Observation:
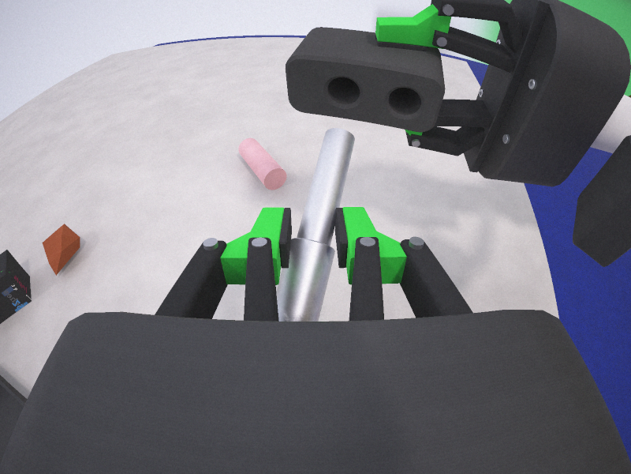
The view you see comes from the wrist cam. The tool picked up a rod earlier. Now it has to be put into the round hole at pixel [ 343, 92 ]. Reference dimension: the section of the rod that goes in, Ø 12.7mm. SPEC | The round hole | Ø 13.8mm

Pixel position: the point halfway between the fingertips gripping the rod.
[313, 219]
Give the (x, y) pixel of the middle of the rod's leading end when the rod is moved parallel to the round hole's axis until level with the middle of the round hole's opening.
[345, 118]
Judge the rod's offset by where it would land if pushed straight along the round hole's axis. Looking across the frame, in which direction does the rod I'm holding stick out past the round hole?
To the right.
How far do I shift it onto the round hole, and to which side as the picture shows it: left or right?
4.8 mm to the left
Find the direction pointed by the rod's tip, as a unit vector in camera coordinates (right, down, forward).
[0.24, -0.94, 0.23]
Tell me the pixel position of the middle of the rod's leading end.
[339, 136]
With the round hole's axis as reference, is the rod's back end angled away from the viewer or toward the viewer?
away
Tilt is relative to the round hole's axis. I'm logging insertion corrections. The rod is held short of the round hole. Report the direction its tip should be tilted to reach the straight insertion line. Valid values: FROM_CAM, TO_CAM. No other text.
FROM_CAM
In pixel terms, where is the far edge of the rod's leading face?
[337, 144]
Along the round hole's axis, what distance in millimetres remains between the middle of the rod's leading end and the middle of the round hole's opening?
13.2 mm
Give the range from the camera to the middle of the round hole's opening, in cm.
13.4 cm
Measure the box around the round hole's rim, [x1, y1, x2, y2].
[327, 78, 359, 106]
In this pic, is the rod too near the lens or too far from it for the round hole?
Too far
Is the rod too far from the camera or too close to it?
Too far from the camera, by 12.8 mm.
